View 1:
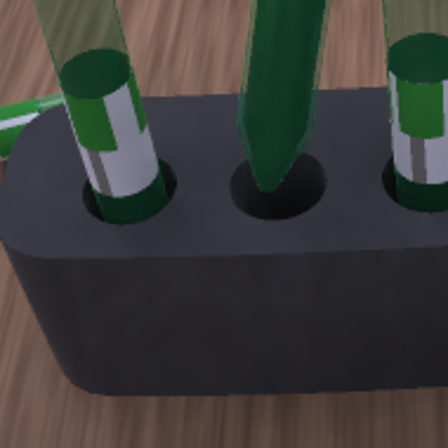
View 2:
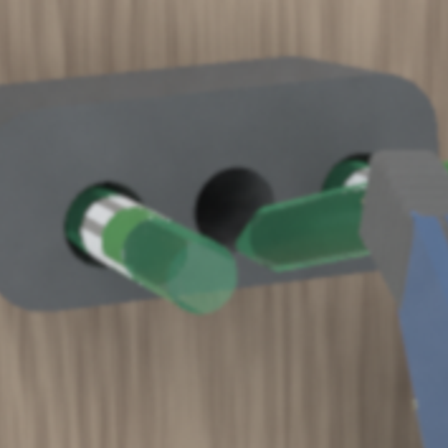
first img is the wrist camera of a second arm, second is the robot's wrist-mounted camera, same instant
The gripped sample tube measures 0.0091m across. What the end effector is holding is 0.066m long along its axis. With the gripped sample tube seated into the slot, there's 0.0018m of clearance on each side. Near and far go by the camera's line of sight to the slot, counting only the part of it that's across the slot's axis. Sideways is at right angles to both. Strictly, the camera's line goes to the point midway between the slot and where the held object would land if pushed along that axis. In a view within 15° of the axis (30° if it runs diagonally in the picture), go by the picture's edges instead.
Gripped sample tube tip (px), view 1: [267, 187]
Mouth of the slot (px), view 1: [277, 183]
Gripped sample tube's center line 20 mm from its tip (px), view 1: [286, 39]
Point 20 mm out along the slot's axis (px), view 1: [256, 65]
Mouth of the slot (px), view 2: [234, 209]
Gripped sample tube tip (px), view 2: [242, 245]
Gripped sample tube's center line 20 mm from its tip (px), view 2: [329, 226]
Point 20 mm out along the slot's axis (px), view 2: [294, 235]
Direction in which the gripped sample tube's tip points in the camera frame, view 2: [-0.38, 0.14, 0.92]
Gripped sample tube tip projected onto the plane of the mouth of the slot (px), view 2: [231, 240]
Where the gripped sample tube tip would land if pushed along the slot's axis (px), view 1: [271, 209]
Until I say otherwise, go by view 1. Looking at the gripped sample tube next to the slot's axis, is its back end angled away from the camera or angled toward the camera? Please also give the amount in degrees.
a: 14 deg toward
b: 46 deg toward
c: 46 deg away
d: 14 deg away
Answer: d
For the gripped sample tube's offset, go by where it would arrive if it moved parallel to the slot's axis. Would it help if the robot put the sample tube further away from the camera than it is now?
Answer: Yes
